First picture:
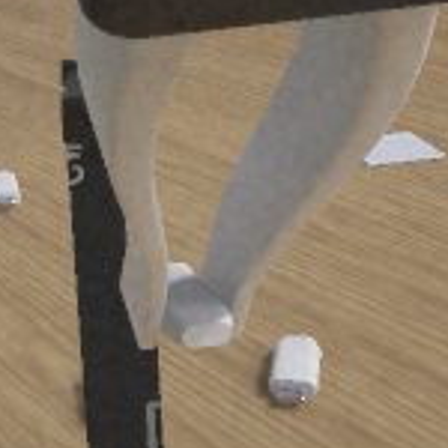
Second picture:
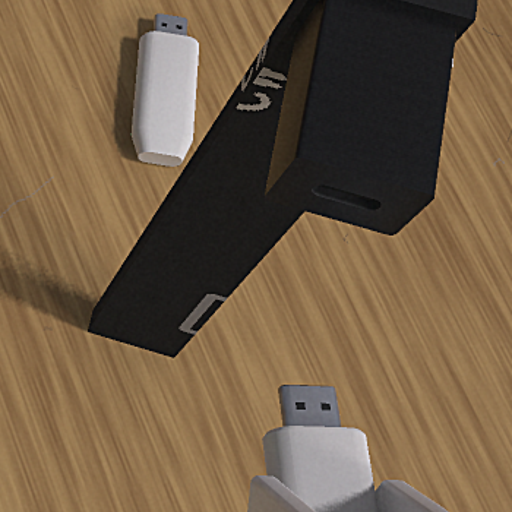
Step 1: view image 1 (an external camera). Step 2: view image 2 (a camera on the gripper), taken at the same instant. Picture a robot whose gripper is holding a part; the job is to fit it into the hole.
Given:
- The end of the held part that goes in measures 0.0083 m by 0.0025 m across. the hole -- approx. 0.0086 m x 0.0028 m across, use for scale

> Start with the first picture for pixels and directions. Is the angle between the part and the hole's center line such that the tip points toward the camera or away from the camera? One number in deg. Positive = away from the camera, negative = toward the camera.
3
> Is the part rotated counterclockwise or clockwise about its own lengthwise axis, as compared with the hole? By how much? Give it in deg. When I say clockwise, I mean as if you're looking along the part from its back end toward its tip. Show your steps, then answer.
Across its tip, its midline runs from [132, 269] to [167, 265]
Matched to the hole, that would run from [132, 269] to [167, 265]
So it's rolled about 0°
Answer: 0°
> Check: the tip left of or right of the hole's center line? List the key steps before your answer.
Tip at [149, 267], hole at [99, 119]
Gap along the axis ≈ 11.9 mm
Pushed straight in, it lands at [149, 247]
Its miss has a component of 55.1 px right
Scale that way ≈ 4.34 px/mm
Offset = 55.1 / 4.34 = 12.7 mm
Answer: Right
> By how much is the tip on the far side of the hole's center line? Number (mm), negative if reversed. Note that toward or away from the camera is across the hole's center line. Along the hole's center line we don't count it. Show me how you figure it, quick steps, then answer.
The first picture: tip at [149, 267], hole at [99, 119]
The second picture: tip at [306, 387], hole at [346, 197]
Let g be the gap along the axis, d the offset away from the first picture's camera, and s the offset to the right in the first picture
s ≈ 12.7 mm
In the first picture it looks 32.5 mm out along the axis: 0.29 g + 0.96 d - 0.06 s = 32.5
In the second picture it looks 27.8 mm out along the axis: 0.85 g + 0.48 d + 0.21 s = 27.8
Solving: g = 12.1 mm, d = 31.0 mm
Answer: 31.0
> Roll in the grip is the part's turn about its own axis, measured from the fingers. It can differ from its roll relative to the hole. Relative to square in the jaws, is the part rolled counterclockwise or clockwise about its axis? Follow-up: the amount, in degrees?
0°
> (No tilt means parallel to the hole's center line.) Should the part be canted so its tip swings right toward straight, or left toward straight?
Right
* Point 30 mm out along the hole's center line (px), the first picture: [95, 159]
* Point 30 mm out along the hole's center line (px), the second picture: [310, 415]
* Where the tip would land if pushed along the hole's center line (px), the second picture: [318, 315]
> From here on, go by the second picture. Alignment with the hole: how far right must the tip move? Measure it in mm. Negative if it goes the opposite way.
1.0
